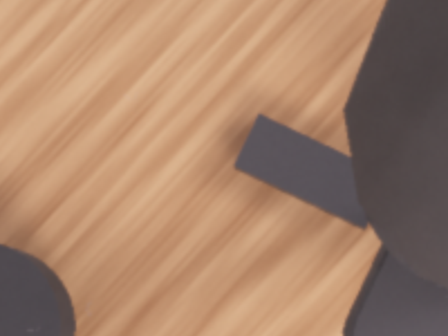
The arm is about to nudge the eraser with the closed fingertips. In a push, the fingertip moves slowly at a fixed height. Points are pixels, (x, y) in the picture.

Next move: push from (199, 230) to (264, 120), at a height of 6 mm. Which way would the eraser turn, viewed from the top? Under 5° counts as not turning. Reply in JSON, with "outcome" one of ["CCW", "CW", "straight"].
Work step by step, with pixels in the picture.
In the picture, it goes mostly up.
The center of mass is at (312, 172).
The push's line passes left of the center of mass.
Pushing up, left of the center of mass, turns it clockwise.
Answer: {"outcome": "CW"}
